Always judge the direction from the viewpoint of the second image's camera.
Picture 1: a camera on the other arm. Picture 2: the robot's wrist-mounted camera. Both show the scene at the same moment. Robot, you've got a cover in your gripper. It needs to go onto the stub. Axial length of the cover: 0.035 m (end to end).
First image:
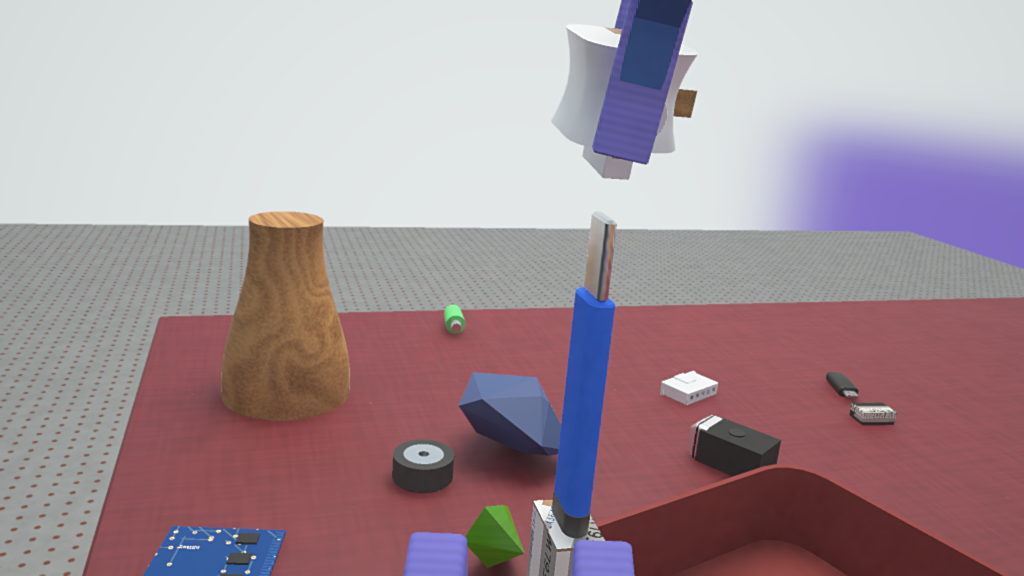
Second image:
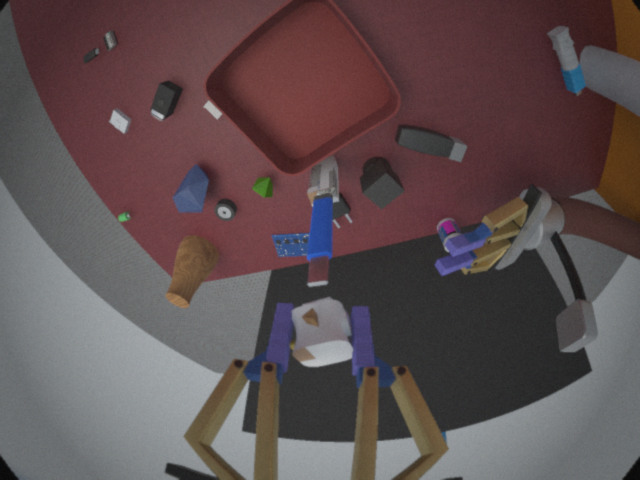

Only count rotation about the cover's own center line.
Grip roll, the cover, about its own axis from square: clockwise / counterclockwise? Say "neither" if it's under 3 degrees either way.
Counterclockwise

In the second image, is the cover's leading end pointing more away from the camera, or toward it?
Away
